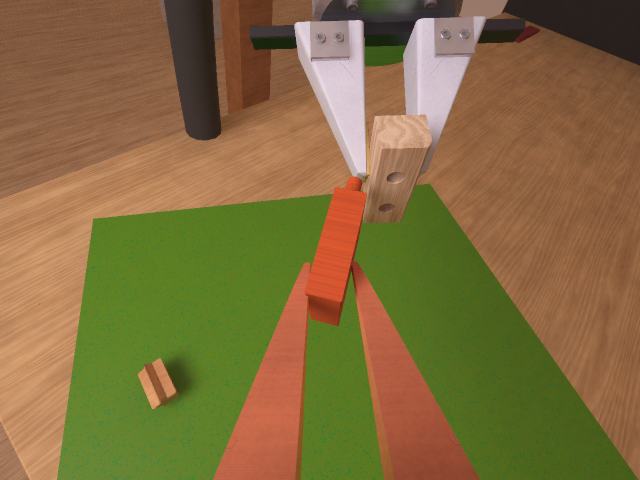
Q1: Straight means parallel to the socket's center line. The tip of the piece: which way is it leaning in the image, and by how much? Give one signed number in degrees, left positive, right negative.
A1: -15.4°
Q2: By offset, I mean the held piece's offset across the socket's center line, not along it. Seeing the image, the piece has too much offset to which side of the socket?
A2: The left
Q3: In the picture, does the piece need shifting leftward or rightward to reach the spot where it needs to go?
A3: It needs shifting rightward.
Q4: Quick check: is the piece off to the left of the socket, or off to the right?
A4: It's off to the left.
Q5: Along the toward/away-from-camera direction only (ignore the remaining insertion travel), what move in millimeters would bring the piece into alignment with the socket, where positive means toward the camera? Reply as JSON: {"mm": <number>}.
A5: {"mm": -3.6}
